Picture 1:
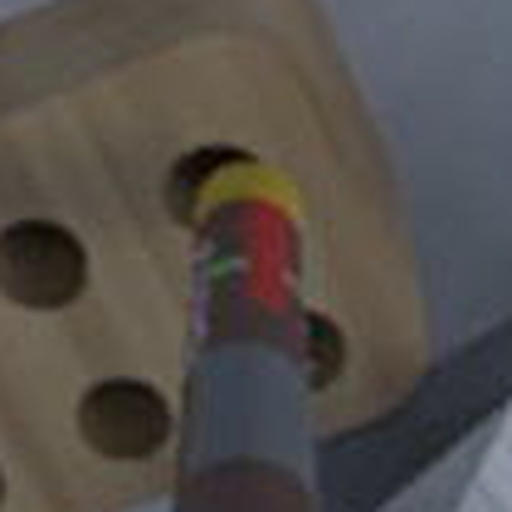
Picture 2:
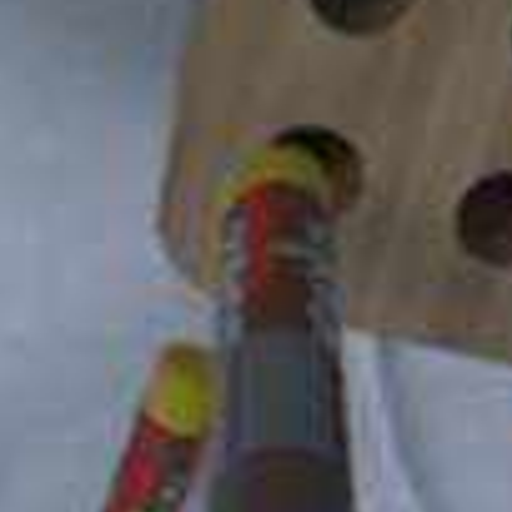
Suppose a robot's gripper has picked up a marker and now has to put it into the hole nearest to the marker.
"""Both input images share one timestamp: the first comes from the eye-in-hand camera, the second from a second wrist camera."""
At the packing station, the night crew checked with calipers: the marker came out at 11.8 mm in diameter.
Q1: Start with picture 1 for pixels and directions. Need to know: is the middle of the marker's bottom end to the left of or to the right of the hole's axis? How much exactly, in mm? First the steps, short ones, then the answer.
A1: Leading end at [248, 206], hole at [216, 193]
Gap along the axis ≈ 6.7 mm
Pushed straight in, it lands at [248, 183]
Its miss has a component of 31.3 px to the right
Scale that way ≈ 8.39 px/mm
Offset = 31.3 / 8.39 = 3.7 mm
So: right, 3.7 mm

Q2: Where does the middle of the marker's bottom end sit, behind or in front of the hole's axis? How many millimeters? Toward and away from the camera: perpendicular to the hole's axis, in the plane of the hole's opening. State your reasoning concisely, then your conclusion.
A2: Picture 1: leading end at [248, 206], hole at [216, 193]
Picture 2: leading end at [276, 190], hole at [309, 176]
Let g be the gap along the axis, d the offset away from picture 1's camera, and s the offset to the right in picture 1
s ≈ 3.7 mm
In picture 1 it looks 1.3 mm out along the axis: 0.41 g + 0.91 d - 0.02 s = 1.3
In picture 2 it looks 1.4 mm out along the axis: 0.41 g - 0.66 d - 0.63 s = 1.4
Solving: g = 6.7 mm, d = -1.5 mm
So: in front, 1.5 mm
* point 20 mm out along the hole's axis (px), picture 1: [212, 269]
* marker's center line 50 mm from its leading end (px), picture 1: [244, 447]
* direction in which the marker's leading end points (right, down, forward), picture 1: [0.00, -0.38, 0.92]
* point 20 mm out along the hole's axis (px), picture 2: [313, 253]
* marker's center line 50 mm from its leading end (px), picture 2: [280, 435]
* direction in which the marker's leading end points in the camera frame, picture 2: [0.00, -0.38, 0.92]
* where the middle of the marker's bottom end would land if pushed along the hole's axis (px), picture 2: [276, 166]

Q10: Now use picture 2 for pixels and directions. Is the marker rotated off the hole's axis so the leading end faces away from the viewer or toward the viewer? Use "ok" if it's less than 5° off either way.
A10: ok

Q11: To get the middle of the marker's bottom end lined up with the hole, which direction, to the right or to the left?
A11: right

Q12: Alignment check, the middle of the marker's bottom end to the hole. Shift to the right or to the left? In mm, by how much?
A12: right, 3.8 mm
